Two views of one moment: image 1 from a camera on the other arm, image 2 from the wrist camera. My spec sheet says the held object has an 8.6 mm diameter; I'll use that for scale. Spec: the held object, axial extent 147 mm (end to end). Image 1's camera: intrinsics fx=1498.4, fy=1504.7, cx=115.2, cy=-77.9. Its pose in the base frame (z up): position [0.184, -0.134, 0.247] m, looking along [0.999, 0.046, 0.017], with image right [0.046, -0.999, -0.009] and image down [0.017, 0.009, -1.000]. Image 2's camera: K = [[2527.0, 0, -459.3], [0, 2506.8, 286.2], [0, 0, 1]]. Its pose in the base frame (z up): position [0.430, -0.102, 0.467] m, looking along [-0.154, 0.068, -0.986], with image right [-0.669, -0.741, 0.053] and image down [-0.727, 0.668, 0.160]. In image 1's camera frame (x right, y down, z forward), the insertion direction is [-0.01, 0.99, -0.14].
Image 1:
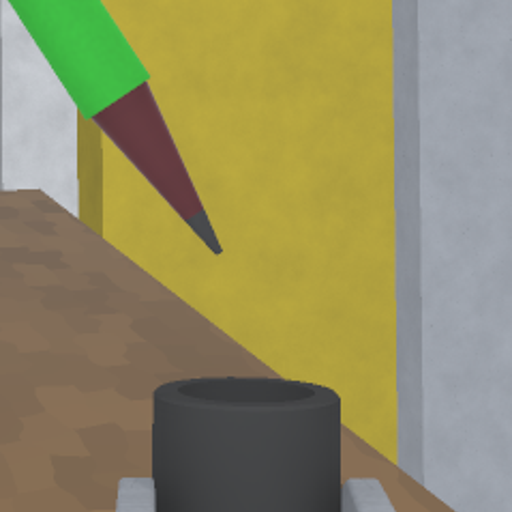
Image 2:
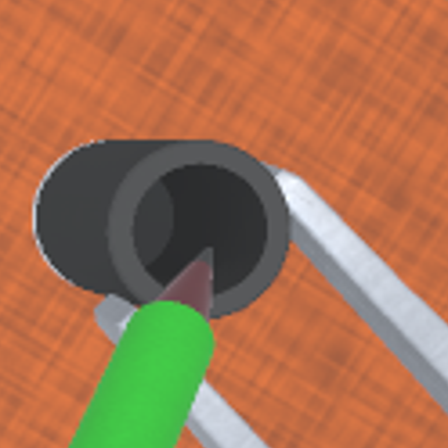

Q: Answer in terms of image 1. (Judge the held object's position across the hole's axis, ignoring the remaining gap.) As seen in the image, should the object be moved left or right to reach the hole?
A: Right
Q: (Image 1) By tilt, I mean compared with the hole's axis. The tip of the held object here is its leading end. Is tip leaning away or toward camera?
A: away
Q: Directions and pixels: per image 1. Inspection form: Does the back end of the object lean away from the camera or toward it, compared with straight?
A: The back end leans 4° toward the camera.
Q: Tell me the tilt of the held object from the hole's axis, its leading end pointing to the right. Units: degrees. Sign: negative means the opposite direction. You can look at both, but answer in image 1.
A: 34
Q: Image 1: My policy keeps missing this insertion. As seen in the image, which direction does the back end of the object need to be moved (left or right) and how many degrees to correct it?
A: Right, 34 degrees
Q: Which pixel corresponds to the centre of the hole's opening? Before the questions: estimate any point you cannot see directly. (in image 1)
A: (246, 390)
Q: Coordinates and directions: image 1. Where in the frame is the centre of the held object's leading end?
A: (219, 253)
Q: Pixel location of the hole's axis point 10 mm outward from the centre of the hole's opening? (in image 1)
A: (245, 294)
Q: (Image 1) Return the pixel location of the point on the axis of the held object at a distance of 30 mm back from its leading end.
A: (67, 21)
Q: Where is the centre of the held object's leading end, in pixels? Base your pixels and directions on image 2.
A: (209, 250)
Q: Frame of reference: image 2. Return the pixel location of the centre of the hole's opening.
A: (199, 230)
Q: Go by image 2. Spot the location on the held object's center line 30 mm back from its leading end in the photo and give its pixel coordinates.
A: (147, 390)
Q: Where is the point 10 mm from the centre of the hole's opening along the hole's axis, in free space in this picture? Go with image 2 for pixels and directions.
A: (222, 233)
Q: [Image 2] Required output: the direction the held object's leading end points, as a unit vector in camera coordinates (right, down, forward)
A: [0.40, -0.45, 0.79]
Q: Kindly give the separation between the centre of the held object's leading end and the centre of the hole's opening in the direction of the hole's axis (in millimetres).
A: 14.3 mm
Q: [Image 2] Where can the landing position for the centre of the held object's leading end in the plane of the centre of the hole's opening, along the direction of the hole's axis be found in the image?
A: (177, 244)
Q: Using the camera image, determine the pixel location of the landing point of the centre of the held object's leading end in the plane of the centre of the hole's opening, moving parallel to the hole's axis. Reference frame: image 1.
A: (219, 389)
